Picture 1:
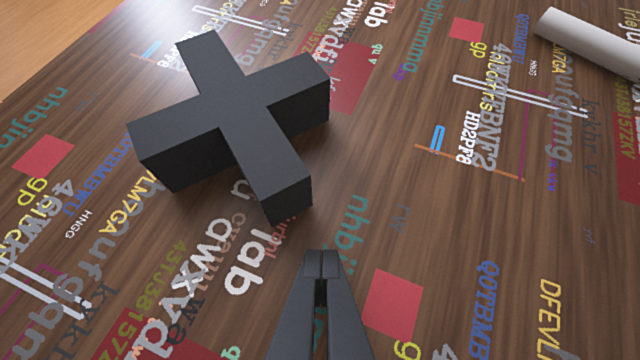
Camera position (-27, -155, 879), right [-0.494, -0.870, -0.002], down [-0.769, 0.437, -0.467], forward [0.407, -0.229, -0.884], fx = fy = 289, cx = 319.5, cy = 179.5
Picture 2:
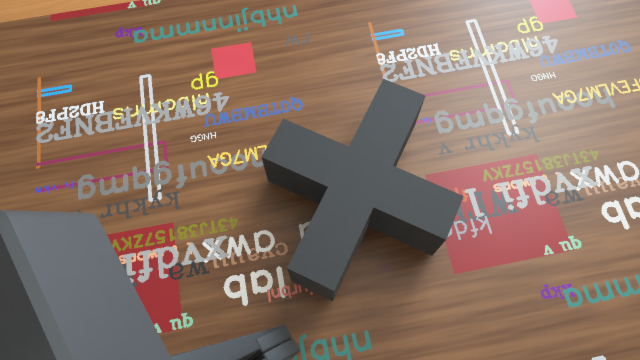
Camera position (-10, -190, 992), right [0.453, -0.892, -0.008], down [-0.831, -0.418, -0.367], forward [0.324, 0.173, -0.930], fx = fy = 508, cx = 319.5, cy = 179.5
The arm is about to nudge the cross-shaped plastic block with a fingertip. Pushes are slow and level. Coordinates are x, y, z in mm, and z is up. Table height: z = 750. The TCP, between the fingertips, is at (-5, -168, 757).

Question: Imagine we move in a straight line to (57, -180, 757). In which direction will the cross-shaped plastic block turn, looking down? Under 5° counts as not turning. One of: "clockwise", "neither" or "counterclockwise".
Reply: counterclockwise

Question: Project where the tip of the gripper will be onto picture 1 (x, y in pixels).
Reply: (282, 143)

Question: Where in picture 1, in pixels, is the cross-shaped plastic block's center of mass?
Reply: (241, 121)

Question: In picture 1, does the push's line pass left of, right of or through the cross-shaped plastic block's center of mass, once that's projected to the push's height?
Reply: Right of it

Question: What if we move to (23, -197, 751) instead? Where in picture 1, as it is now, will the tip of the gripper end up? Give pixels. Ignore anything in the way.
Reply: (345, 185)

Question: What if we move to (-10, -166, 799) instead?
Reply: (325, 248)

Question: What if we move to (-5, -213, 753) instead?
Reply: (405, 215)

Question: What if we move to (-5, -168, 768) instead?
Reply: (321, 256)
